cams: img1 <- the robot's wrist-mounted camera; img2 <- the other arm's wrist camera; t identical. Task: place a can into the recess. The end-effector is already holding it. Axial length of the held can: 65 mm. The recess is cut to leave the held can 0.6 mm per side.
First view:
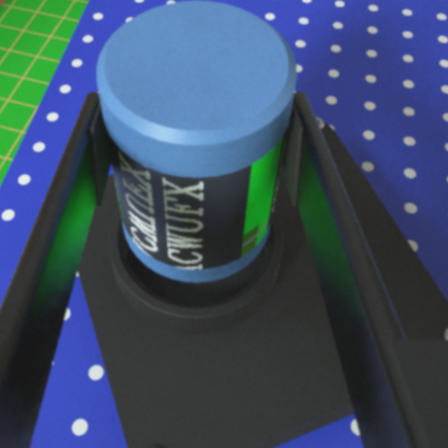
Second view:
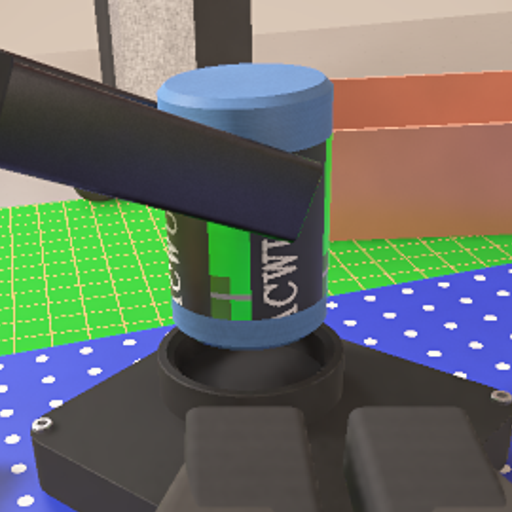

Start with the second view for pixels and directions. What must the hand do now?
It's lined up and straight, so guide it straight in.
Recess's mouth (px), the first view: [195, 233]
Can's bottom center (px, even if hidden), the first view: [196, 217]
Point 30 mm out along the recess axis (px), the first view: [196, 178]
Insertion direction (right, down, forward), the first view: [0.00, 0.62, 0.79]
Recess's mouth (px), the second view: [249, 346]
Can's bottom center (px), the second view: [249, 317]
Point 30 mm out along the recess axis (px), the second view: [247, 249]
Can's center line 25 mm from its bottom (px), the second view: [247, 233]
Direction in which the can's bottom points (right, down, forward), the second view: [0.06, 0.86, 0.51]
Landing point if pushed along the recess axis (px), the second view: [249, 347]
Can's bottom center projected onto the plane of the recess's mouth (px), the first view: [196, 234]
